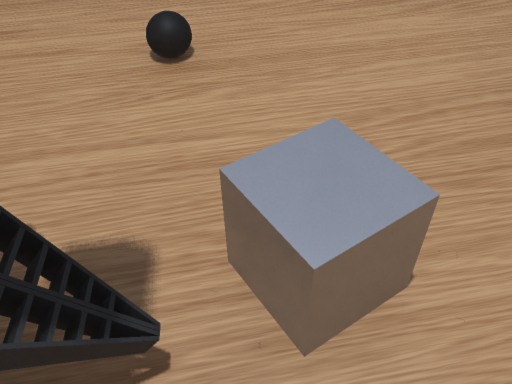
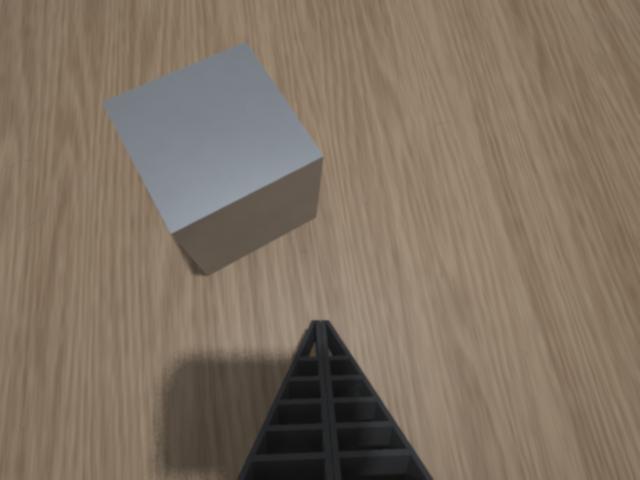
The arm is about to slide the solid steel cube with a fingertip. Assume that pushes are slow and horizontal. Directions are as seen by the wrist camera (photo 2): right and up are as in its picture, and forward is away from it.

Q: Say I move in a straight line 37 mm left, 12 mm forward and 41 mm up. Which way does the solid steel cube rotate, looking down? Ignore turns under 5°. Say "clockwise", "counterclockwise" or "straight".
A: clockwise

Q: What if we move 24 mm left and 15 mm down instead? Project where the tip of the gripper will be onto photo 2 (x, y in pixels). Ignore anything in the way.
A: (252, 372)

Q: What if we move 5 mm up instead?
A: (319, 317)

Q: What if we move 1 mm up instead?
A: (319, 327)

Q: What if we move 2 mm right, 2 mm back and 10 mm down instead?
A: (325, 358)
